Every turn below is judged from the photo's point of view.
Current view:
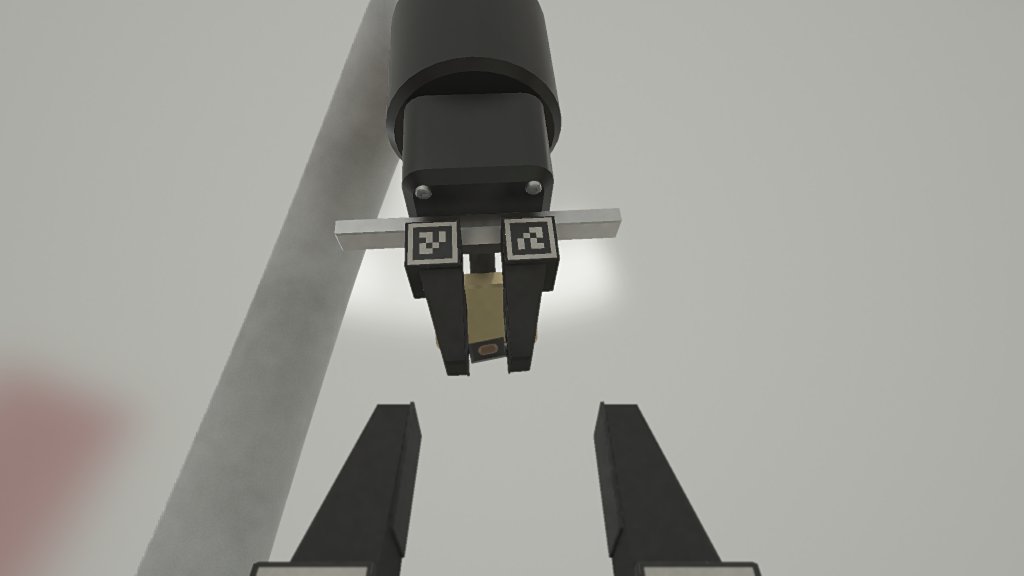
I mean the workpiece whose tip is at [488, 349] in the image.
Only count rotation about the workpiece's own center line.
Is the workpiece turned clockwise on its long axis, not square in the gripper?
no
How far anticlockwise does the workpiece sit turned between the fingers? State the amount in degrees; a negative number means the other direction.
7.9
